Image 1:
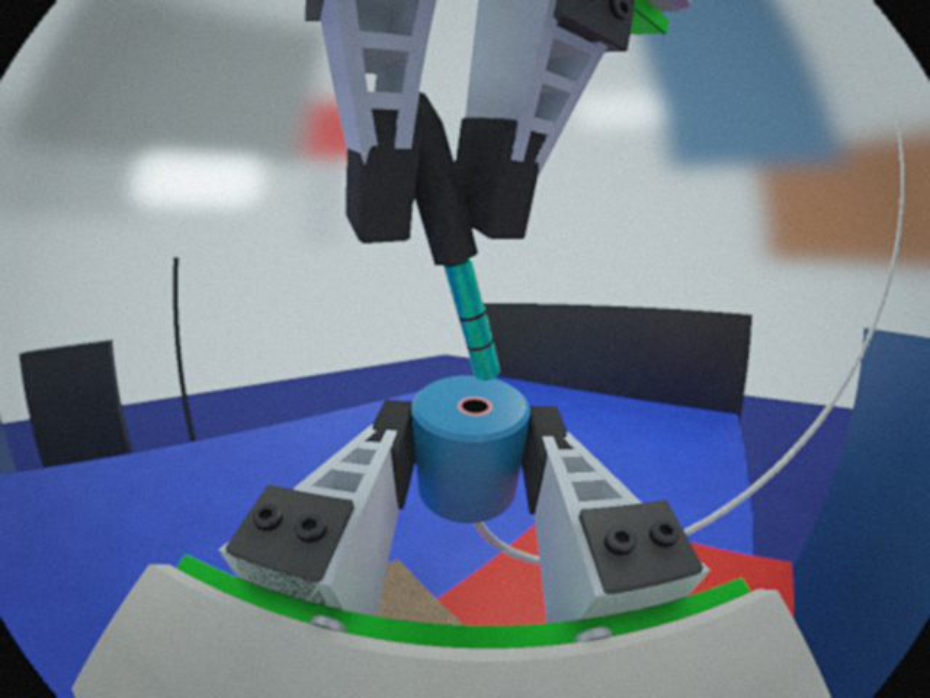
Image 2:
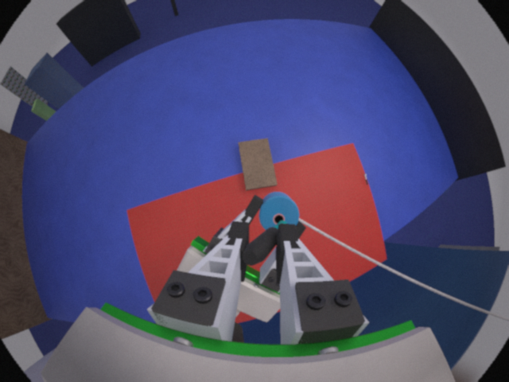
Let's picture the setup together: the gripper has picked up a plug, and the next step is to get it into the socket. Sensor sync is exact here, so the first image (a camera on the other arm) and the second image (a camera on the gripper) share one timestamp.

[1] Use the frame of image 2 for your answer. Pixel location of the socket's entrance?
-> x=278, y=219
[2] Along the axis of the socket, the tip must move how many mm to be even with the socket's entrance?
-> 9.0 mm
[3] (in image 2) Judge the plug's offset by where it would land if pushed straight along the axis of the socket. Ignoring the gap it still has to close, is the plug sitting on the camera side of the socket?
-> No
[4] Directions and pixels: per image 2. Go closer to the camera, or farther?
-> Closer.
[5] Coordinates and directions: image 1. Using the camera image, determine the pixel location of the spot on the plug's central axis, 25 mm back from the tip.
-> x=462, y=280
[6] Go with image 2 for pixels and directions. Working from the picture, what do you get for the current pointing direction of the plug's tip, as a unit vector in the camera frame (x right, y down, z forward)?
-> [0.34, -0.03, 0.94]
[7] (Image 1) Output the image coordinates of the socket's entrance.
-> x=475, y=406
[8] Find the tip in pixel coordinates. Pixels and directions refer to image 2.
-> x=283, y=224
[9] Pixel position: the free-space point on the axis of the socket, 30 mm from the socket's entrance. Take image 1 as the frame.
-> x=480, y=291
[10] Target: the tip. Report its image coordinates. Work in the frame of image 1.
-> x=488, y=375
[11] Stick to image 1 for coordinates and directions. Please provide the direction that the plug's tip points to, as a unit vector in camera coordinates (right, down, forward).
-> [0.25, 0.85, 0.46]
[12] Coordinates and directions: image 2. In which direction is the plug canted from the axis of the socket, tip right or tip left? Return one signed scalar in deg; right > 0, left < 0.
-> +14.6
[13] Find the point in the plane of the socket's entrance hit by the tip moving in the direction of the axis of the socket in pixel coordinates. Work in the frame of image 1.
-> x=485, y=406
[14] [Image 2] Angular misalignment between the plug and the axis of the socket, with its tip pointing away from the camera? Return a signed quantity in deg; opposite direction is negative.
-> +8.4
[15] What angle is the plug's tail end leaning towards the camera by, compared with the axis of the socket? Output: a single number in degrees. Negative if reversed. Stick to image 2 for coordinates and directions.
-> +8.4
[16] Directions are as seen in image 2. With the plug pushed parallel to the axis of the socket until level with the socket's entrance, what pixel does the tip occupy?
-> x=282, y=221
